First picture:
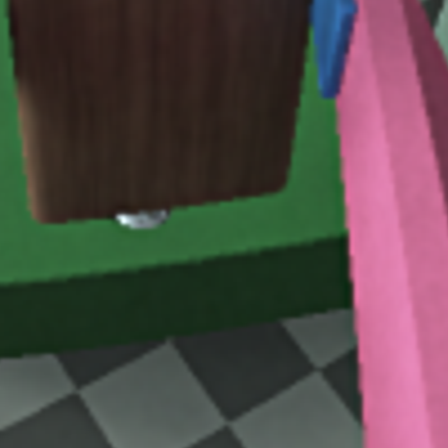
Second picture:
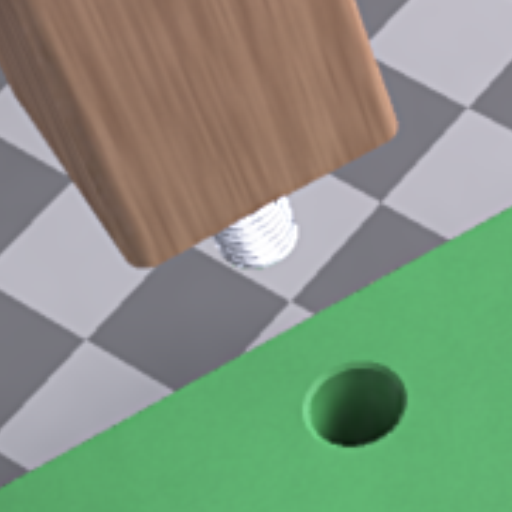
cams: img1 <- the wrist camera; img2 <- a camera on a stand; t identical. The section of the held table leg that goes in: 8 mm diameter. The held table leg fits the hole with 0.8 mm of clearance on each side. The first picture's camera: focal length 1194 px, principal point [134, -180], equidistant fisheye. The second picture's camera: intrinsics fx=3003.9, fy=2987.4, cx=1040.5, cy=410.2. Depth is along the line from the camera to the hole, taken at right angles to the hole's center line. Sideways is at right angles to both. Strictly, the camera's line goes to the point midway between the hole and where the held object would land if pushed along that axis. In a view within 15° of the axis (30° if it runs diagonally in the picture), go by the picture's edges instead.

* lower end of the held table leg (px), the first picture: [142, 202]
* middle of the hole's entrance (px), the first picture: [125, 191]
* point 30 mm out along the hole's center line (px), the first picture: [123, 67]
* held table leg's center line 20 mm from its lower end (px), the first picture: [143, 113]
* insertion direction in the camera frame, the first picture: [0.00, 0.74, 0.67]
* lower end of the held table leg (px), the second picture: [257, 238]
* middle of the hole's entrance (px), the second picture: [355, 404]
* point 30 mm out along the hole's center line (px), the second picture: [288, 235]
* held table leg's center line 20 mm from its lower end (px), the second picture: [207, 116]
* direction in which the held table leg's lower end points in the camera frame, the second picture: [0.01, 0.52, 0.86]
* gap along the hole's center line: 16.6 mm
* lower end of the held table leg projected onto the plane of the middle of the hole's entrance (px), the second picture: [295, 330]
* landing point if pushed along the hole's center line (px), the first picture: [142, 262]
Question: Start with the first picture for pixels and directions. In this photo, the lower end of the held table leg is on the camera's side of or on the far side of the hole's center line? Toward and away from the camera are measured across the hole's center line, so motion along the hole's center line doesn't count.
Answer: camera's side
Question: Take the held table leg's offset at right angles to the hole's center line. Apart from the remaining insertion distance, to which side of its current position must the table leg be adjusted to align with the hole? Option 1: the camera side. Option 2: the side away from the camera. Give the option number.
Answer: 2
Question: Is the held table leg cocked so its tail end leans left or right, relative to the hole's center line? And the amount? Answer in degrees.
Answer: 0°
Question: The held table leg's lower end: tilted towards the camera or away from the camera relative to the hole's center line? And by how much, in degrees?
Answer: 0°
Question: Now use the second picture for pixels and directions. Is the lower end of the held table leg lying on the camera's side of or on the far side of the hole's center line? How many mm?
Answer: 11.3 mm to the far side
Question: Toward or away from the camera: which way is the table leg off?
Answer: Away from the camera
